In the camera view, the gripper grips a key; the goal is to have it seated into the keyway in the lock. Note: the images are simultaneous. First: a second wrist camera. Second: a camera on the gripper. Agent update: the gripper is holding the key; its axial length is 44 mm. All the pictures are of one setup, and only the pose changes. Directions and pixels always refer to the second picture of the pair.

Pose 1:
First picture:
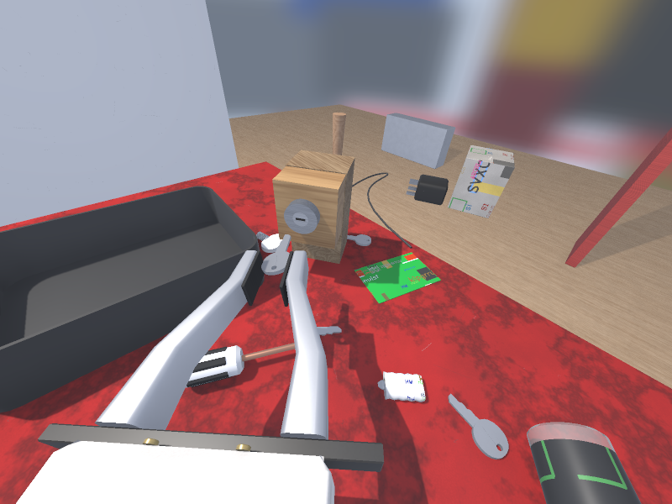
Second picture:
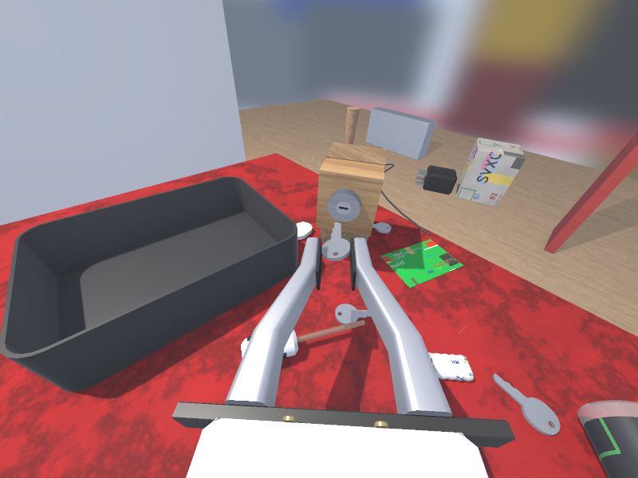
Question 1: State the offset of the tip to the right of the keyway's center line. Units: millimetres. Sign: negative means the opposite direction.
-2.7

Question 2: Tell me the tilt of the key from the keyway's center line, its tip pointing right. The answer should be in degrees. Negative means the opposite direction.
-9

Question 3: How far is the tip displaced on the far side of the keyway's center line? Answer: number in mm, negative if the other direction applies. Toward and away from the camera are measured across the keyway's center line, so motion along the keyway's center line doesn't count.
-0.3

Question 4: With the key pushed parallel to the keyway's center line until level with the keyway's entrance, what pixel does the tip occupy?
(340, 207)

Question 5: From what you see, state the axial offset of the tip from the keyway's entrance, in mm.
26.4 mm

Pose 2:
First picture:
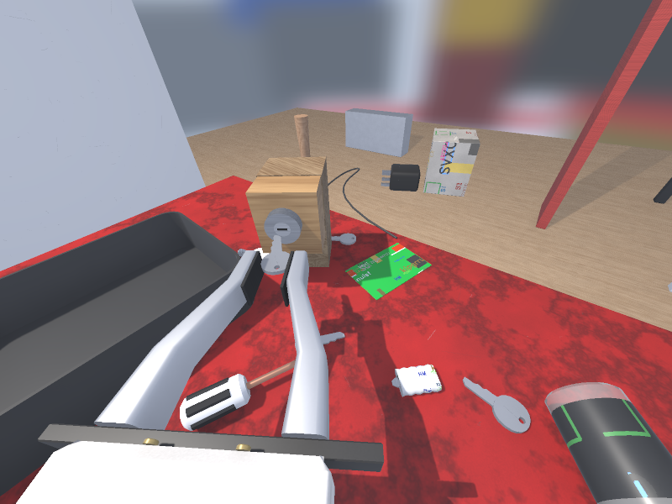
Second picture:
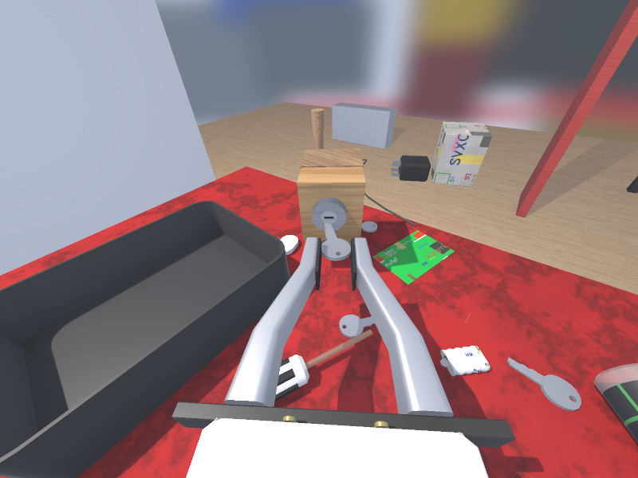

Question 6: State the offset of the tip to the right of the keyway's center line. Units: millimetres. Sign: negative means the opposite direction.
-2.7

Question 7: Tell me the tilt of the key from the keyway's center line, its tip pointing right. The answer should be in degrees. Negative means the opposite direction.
-16

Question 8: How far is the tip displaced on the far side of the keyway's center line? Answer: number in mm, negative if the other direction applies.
-1.5

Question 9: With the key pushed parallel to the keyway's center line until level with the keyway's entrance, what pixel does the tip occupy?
(326, 216)

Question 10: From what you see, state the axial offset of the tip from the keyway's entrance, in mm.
11.9 mm

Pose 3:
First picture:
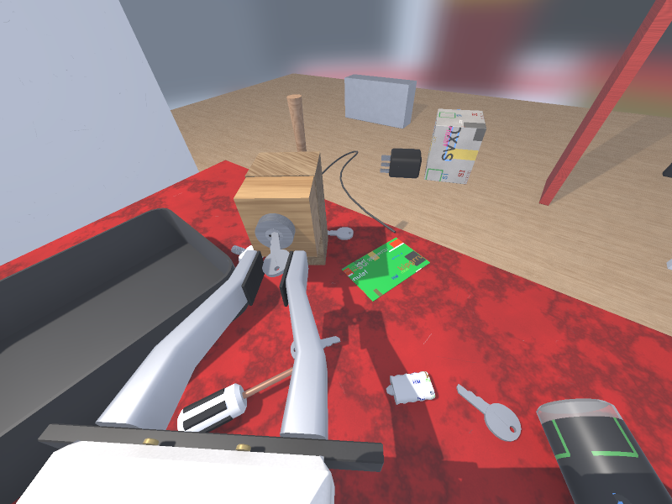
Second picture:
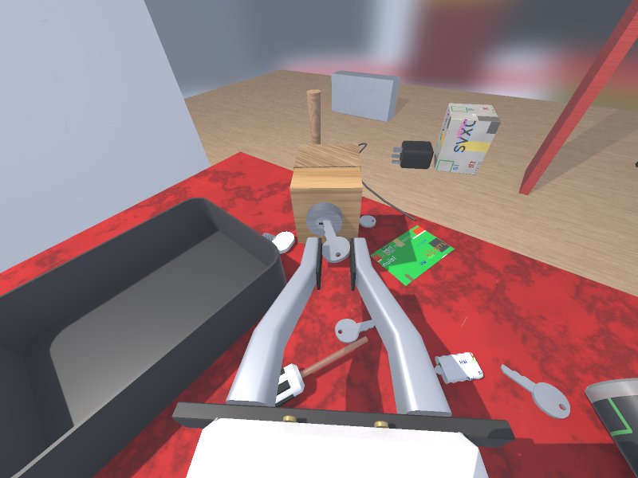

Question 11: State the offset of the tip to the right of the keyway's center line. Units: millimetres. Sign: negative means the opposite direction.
0.0

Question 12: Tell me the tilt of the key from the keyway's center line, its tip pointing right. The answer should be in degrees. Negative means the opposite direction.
-17

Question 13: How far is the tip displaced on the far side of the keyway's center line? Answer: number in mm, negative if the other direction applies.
-3.2

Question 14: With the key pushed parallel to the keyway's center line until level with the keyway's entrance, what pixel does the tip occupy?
(324, 220)

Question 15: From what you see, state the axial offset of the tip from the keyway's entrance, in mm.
0.6 mm

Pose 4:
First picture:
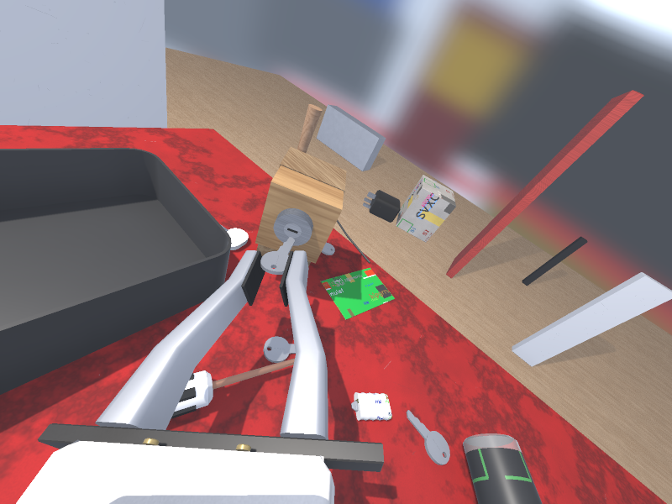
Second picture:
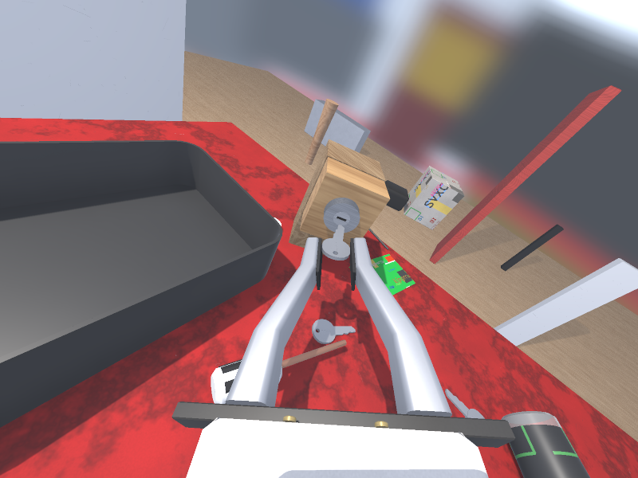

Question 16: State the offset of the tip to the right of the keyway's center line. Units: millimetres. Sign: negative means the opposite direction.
-1.7

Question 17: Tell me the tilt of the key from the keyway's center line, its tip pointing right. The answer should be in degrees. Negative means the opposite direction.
5

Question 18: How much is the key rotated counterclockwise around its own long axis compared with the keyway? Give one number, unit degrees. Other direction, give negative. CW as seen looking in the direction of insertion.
11

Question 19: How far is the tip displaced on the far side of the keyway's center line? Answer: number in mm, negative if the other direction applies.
5.0

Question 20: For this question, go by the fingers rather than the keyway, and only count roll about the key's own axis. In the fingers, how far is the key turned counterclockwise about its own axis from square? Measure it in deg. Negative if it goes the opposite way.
-14

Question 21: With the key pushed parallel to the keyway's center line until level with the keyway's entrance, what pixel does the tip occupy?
(339, 223)

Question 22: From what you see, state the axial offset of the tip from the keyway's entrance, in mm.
3.2 mm

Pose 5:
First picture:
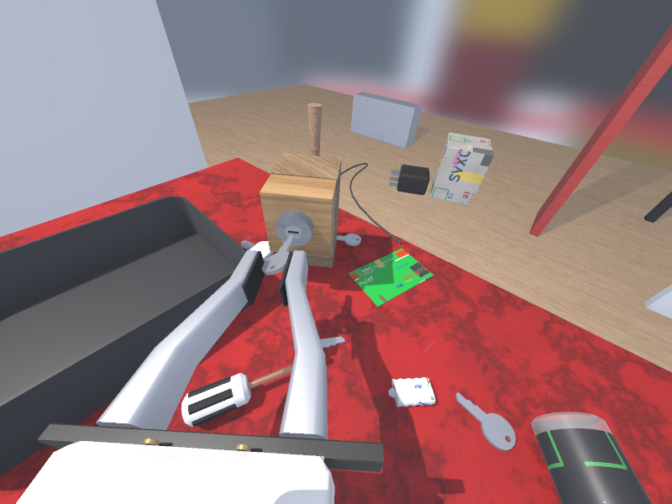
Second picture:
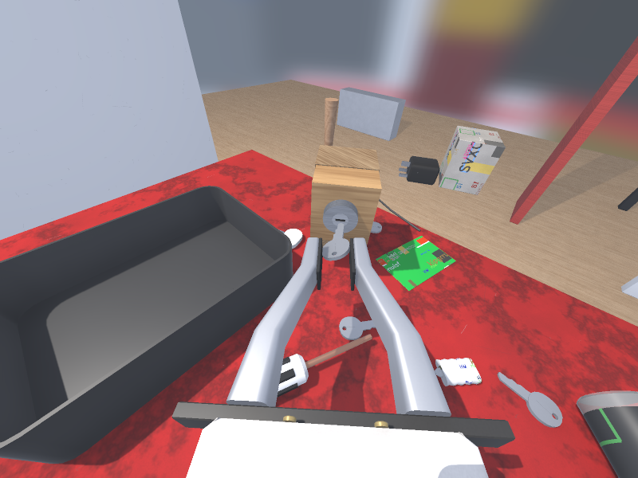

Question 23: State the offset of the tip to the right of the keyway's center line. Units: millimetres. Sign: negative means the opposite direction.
0.1

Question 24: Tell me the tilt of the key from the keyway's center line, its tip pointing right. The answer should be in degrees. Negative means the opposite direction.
4

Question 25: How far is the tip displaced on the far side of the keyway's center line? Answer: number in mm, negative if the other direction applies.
-2.0

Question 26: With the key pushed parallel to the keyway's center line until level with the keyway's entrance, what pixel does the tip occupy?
(340, 218)

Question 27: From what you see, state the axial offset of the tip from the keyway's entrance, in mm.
7.8 mm

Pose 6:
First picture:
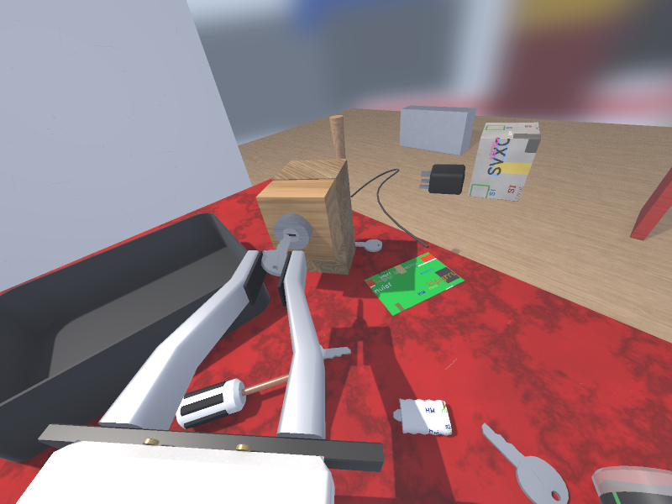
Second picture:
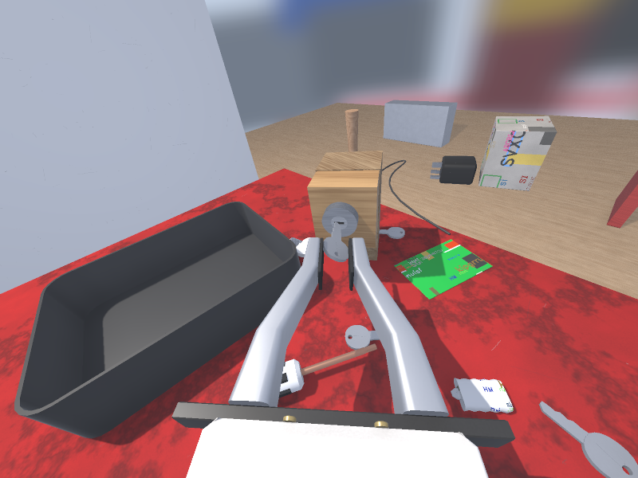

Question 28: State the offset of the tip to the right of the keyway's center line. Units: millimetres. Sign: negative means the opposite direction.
-2.5

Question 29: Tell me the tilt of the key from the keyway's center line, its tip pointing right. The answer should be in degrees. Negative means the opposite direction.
-10

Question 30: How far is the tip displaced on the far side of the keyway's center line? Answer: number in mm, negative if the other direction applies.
-1.5

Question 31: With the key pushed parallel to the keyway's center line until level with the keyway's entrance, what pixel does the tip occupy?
(336, 220)

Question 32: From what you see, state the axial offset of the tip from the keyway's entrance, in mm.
3.3 mm
